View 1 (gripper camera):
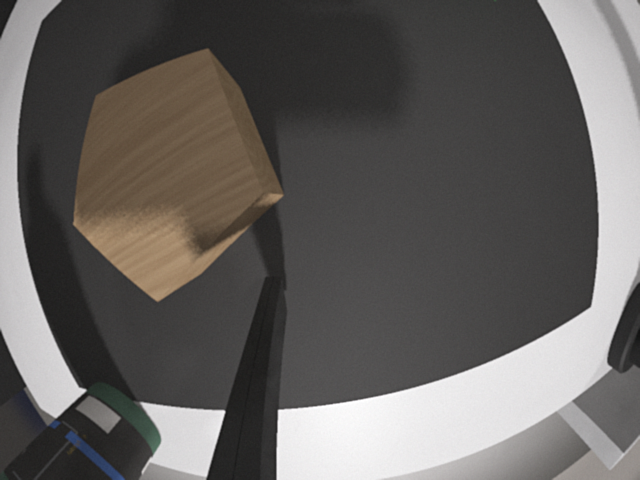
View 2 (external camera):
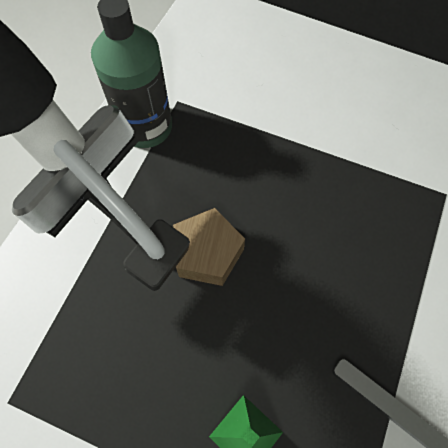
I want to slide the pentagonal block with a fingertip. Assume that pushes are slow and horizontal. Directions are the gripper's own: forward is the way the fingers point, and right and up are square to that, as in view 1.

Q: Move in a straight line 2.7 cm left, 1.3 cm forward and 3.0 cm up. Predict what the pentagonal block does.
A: It slides along with almost no turn.
